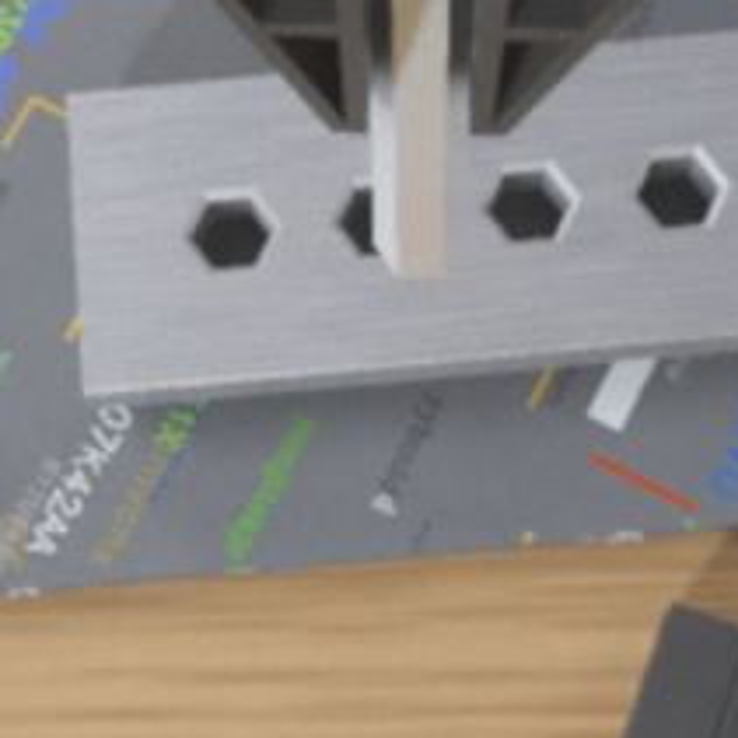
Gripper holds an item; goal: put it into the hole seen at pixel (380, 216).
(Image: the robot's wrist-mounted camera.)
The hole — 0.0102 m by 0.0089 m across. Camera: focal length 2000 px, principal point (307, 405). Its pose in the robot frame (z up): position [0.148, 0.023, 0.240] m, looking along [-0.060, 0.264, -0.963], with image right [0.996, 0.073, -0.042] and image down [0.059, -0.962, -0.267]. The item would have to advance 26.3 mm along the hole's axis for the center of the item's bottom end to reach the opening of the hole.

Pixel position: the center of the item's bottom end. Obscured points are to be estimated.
(420, 248)
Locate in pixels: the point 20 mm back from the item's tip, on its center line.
(420, 124)
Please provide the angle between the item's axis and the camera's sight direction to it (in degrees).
36.4°
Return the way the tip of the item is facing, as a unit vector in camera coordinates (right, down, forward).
[0.05, 0.53, 0.85]
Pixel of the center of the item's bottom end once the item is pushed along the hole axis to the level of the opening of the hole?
(417, 325)
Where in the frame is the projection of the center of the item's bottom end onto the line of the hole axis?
(378, 128)
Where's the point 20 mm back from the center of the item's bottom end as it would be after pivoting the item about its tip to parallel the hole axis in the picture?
(423, 175)
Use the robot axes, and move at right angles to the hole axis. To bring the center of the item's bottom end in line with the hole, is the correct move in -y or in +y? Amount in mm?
+y, 13 mm
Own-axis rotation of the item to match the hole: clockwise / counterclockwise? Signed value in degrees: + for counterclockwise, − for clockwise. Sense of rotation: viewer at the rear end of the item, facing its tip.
7.1
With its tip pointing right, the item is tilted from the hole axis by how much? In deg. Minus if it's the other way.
0.7
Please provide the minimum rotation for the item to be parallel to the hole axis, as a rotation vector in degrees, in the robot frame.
[16, 2, 0]
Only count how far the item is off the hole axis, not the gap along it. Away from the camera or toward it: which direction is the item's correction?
Away from the camera.
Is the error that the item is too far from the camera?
No
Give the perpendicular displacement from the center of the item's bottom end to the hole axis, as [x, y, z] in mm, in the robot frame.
[-5.2, 13.2, 0.0]
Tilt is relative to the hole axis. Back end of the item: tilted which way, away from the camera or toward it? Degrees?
Away from the camera, 16.4°
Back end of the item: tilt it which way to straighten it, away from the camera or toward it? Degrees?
Toward the camera, 16.4°
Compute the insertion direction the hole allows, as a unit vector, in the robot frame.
[0.00, 0.00, -1.00]
